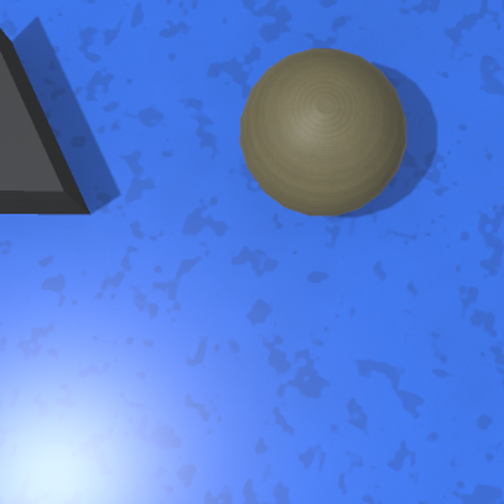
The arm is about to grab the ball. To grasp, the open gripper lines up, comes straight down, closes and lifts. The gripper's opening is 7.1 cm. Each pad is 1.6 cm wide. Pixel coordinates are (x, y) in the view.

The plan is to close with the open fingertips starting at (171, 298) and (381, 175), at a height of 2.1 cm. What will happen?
A finger hits the ball on the way in.
